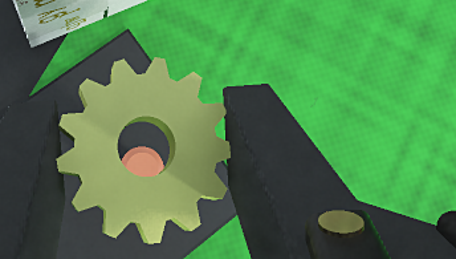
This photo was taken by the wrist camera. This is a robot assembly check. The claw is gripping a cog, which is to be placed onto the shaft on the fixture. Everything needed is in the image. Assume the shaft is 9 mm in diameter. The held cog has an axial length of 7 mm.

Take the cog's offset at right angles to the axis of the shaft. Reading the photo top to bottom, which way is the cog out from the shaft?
Toward the top

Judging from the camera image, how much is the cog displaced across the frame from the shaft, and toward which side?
1.5 mm toward the left

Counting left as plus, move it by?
-1.5 mm
